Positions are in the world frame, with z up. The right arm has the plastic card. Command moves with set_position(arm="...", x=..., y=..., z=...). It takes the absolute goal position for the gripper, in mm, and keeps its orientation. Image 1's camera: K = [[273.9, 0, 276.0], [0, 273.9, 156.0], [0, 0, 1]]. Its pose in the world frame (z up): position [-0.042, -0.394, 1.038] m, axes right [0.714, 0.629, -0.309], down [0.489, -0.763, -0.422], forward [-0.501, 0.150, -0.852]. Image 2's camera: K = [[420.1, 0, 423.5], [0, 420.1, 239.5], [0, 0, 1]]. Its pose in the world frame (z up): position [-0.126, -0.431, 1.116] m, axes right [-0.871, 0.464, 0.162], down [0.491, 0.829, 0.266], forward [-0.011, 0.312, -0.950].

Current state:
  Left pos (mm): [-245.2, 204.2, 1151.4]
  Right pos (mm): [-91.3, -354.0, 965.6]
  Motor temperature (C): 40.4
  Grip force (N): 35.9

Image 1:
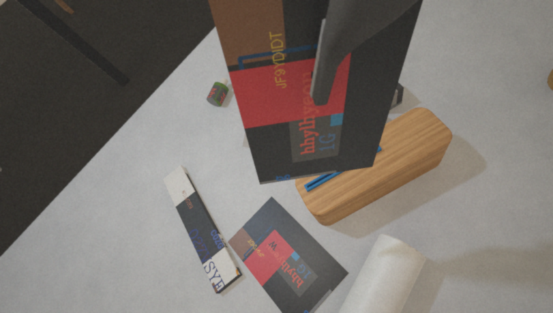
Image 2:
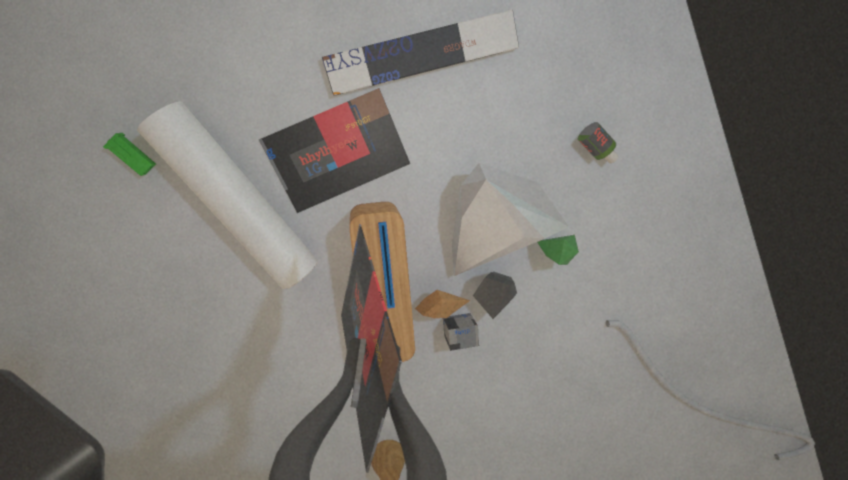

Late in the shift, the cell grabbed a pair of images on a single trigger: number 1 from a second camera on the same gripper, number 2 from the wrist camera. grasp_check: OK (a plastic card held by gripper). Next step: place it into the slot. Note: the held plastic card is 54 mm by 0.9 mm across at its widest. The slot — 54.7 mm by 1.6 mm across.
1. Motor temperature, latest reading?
40.4 C

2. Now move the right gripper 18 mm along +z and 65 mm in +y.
set_position(arm="right", x=-91.3, y=-289.0, z=983.6)

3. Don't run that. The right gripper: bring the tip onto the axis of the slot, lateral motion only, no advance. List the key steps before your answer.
Now at [-91.3, -354.0, 965.6]
Move by [-11.0, 26.4, 0.0]
x: -91.3 - 11.0 = -102.3
y: -354.0 + 26.4 = -327.6
z: 965.6 + 0.0 = 965.6
=> set_position(arm="right", x=-102.3, y=-327.6, z=965.6)
